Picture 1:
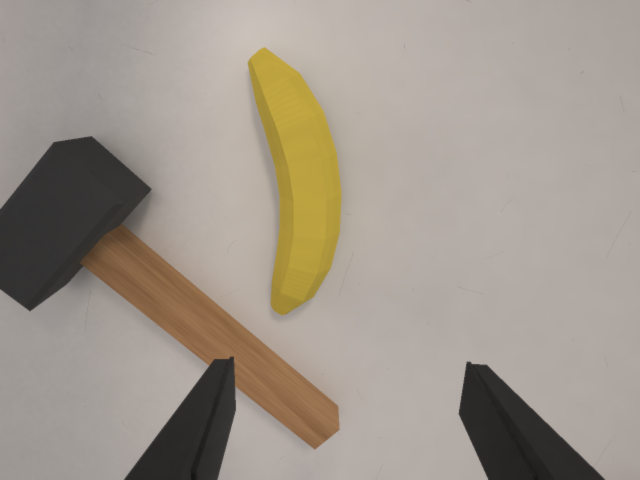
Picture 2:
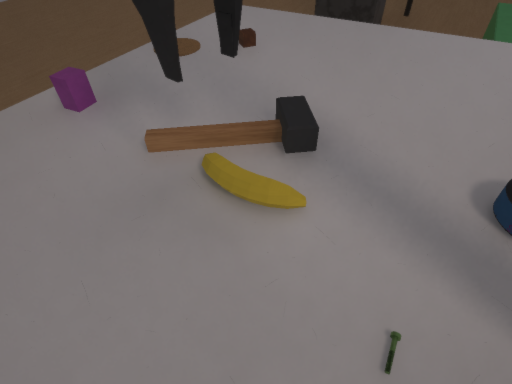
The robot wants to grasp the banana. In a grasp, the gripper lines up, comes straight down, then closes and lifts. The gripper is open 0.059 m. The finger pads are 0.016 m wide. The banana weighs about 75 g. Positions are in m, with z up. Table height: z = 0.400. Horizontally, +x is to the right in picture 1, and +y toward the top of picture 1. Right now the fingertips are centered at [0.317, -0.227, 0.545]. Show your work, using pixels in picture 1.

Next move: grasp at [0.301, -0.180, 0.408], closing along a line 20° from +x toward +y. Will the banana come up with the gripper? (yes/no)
Open fingertips: [251, 167] and [355, 129]
Their height above the table: 0.008 m
Way in: clear.
The fingers overlap it by 0.020 m from their tips.
Width at the pads: 0.033 m
Once gripped, the pads press on it about 5° from head-on.
Weight: about 75 g
Center of mass: [300, 195], 0.022 m horizontally from the middle of where it's gripped
The pads can hold that.
Answer: yes
